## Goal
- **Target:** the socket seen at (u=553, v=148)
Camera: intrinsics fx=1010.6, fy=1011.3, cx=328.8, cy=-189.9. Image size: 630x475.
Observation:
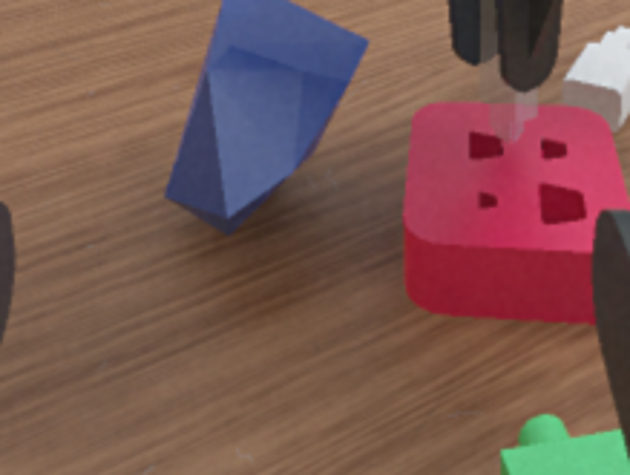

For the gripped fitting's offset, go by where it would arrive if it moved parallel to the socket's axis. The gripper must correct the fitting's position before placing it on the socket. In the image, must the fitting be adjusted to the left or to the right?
To the right
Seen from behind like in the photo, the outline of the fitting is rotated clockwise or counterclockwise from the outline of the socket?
counterclockwise
